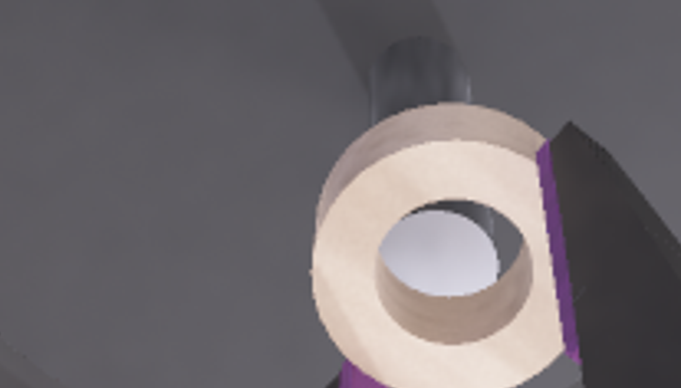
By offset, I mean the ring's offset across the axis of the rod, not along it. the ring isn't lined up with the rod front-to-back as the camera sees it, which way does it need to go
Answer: back, away from the camera

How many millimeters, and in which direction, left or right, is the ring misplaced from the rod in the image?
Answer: 2.3 mm, right

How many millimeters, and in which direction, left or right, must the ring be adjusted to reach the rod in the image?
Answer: 2.3 mm, left

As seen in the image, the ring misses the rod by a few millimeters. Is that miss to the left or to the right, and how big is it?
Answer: To the right, 2.3 mm
